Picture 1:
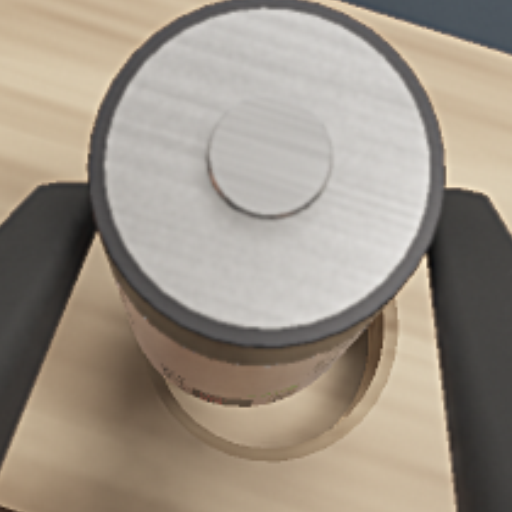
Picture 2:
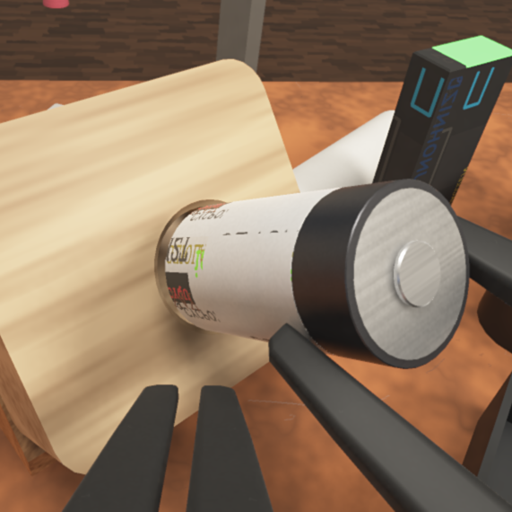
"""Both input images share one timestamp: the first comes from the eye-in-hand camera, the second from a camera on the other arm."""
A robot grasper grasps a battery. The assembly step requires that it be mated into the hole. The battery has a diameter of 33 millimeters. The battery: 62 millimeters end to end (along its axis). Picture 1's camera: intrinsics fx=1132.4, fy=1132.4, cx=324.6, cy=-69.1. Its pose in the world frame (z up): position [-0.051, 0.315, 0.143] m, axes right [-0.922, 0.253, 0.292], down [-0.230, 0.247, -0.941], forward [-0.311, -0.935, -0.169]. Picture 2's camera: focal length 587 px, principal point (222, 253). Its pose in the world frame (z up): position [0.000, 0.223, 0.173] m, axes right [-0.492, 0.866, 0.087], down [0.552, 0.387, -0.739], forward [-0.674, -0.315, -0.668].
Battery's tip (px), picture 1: (244, 279)
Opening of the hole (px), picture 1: (271, 319)
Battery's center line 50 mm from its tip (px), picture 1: (263, 188)
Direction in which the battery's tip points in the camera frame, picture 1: [-0.10, 0.45, 0.89]
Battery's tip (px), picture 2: (220, 267)
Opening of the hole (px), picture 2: (214, 266)
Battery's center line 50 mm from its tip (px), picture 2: (366, 272)
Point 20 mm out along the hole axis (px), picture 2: (257, 264)
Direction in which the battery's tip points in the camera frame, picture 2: [-0.55, 0.00, 0.83]
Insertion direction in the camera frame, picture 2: [-0.56, 0.05, 0.83]
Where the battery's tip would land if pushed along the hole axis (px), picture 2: (197, 268)
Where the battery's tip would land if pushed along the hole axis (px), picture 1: (239, 296)
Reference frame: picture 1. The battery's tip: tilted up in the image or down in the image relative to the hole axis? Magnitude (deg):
Up, 2°
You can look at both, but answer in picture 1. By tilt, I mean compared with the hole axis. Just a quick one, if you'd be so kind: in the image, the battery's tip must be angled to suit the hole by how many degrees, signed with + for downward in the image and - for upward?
+2°
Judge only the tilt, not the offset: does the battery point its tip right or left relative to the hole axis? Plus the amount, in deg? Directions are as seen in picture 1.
Right, 2°
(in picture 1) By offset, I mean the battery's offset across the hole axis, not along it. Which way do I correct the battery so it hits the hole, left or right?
right
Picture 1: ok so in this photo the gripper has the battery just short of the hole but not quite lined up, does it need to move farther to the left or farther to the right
farther to the right
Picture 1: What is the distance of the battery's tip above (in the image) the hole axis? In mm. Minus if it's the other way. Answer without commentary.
3
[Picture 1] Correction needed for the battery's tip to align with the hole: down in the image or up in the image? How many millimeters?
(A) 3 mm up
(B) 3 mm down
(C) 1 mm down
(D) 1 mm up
B
